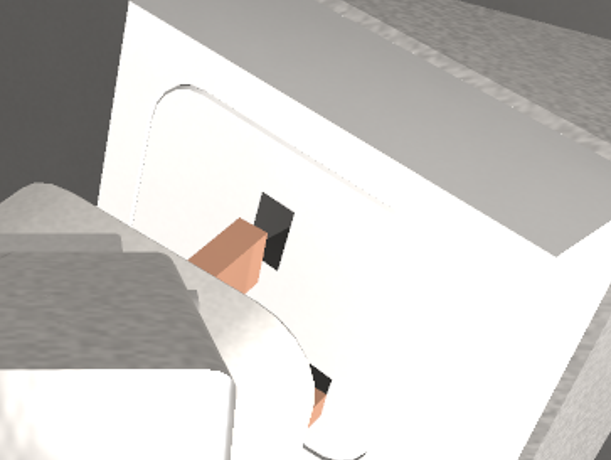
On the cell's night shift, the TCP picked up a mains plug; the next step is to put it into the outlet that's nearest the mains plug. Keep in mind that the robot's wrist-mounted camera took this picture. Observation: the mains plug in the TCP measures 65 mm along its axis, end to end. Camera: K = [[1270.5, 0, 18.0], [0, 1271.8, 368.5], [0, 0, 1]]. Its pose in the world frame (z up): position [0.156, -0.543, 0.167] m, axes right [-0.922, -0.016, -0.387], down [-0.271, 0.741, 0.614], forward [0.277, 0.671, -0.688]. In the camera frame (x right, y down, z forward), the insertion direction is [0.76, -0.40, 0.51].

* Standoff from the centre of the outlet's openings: 9 mm
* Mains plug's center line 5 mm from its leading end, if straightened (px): x=215, y=308
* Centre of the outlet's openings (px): x=257, y=277
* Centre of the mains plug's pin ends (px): x=242, y=293
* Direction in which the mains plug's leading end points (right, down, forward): [0.68, -0.55, 0.49]
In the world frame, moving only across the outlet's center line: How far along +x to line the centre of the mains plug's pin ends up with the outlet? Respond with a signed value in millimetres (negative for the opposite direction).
4
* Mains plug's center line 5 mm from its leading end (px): x=218, y=314
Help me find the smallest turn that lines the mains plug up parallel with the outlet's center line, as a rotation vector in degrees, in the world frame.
[6, 6, -3]
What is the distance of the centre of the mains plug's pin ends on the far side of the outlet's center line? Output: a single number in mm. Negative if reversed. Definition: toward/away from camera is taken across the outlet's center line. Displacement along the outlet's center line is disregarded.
-6
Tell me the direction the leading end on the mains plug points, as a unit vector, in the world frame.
[-0.34, -0.09, -0.93]
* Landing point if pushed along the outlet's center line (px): x=288, y=267
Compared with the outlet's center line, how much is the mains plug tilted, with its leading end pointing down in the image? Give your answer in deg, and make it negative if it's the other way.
-9.2
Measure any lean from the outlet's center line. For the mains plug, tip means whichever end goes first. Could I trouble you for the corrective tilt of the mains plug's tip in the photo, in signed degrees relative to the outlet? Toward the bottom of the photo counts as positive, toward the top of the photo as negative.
+9.2°
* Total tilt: 9.3 degrees
